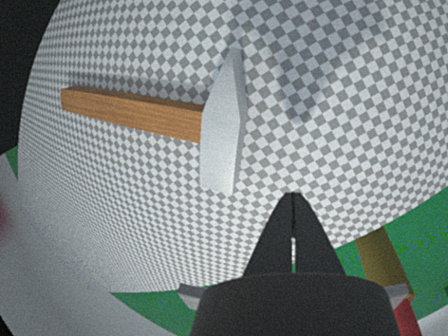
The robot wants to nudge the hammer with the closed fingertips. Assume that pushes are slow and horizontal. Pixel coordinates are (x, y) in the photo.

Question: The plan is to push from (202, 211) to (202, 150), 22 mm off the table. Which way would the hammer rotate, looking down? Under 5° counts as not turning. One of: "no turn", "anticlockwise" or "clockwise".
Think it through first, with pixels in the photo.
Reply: In the photo, it goes mostly up.
The center of mass is at (209, 130). Projected to the push's height, it's at (205, 133).
The push's line passes through the center of mass.
Pushing up, through the center of mass, slides it with almost no turn.
Answer: no turn
